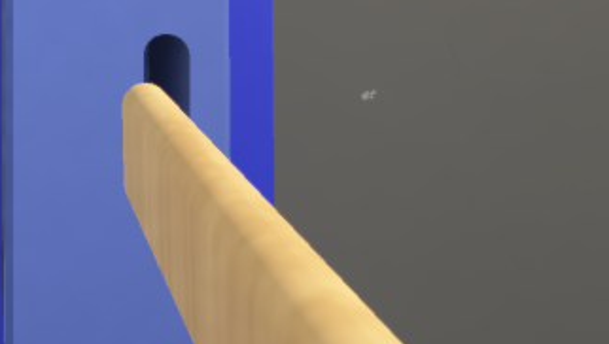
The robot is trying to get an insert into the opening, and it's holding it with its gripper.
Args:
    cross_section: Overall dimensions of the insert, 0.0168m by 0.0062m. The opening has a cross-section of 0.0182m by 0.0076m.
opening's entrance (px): (166, 87)
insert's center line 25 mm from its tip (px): (188, 210)
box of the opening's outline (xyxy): [143, 34, 190, 141]
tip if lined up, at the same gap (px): (213, 130)
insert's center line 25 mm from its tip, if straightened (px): (192, 211)
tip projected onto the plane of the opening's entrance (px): (114, 99)
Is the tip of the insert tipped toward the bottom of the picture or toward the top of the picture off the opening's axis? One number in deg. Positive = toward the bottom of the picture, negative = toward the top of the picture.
0
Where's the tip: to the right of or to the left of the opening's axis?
left
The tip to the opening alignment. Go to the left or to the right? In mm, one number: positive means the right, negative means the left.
9
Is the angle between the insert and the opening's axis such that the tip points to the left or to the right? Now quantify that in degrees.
right, 1 deg
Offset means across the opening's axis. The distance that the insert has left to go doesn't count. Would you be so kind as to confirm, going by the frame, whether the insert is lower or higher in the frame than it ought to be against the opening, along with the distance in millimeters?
Lower, 2 mm
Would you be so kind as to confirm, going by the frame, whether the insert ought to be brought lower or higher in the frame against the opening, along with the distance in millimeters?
Higher, 2 mm
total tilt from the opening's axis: 1 deg
